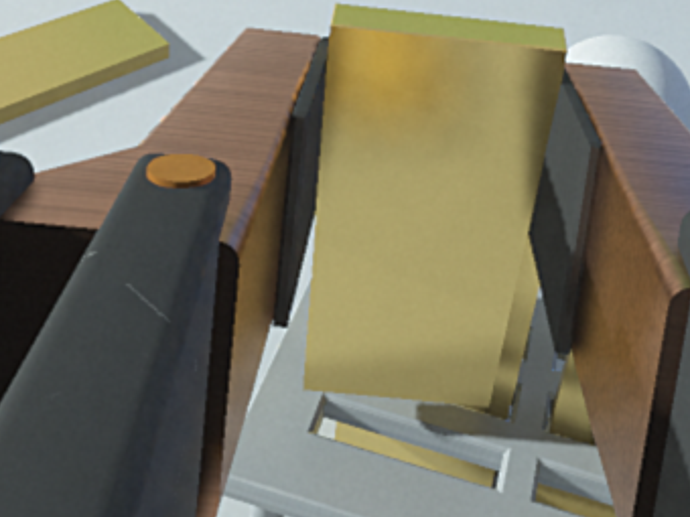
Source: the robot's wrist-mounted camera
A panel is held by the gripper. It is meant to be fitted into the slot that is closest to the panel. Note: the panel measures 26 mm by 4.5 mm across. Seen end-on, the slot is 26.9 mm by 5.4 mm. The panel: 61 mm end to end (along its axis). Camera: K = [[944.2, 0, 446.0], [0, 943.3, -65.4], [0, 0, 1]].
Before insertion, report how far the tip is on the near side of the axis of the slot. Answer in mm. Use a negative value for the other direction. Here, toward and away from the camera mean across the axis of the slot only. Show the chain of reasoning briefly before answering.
Tip at [397, 384], slot at [409, 440]
Gap along the axis ≈ 7.4 mm
Pushed straight in, it lands at [392, 417]
Its miss has a component of 19.2 px to the far side
Scale that way ≈ 6.52 px/mm
Offset = 19.2 / 6.52 = 2.9 mm
Answer: -2.9
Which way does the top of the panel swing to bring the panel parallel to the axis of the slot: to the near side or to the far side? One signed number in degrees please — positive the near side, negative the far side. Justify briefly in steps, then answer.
Tip at [397, 384]
50 mm back along its center line: [438, 107]
If it were straight, that would be at [438, 107]
The difference has a component of 0.0 px to the far side
At about 5.47 px/mm, that's 0.0 / 5.47 = 0.0 mm
Its top leans asin(0.0 / 50) = 0° that way
Answer: 0
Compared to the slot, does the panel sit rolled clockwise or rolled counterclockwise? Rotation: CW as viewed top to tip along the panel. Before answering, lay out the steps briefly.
Across its tip, its midline runs from [305, 376] to [488, 393]
Matched to the slot, that would run from [310, 359] to [486, 411]
So it's rolled about 13° counterclockwise
Answer: counterclockwise
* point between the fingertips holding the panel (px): [432, 134]
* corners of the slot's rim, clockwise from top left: [326, 396], [504, 450], [498, 486], [313, 430]
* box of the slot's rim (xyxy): [313, 396, 504, 486]
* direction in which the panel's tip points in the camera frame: [-0.12, 0.87, 0.48]
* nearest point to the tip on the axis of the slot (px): [414, 407]
